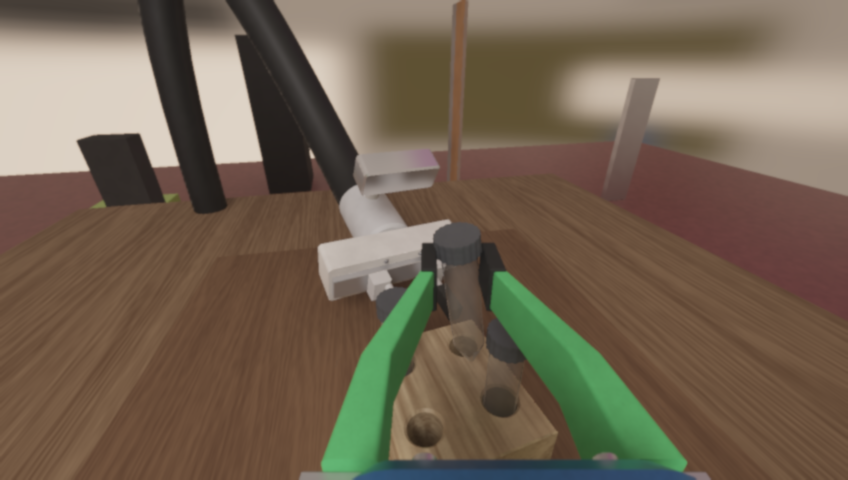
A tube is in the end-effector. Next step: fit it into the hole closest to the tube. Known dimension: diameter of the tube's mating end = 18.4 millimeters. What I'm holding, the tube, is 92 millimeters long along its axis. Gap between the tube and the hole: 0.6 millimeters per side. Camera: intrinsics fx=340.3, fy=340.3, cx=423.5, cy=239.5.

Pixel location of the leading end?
(470, 358)

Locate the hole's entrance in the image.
(463, 344)

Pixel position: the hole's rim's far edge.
(464, 334)

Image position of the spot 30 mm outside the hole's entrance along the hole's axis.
(465, 309)

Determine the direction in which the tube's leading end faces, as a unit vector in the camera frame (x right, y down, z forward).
[0.15, 0.83, 0.53]

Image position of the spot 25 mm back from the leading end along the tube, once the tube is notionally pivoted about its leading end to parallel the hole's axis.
(473, 327)

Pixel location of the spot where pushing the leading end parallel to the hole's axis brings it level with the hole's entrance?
(470, 366)

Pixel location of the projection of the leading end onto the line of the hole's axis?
(464, 337)

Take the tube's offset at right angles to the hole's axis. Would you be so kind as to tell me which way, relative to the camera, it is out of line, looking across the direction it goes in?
Toward the camera

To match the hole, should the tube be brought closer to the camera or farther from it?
Farther

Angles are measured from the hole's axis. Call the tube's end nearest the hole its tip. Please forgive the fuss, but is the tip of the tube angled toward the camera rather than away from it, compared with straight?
No

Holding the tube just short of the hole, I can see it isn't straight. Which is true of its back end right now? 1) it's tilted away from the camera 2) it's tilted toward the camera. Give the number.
2

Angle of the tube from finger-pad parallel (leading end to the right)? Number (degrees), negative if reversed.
8.6

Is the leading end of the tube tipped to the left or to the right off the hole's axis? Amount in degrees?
7.6° right

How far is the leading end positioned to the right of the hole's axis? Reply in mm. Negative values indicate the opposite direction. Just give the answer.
5.5

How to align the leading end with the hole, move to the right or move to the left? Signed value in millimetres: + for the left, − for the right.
5.5
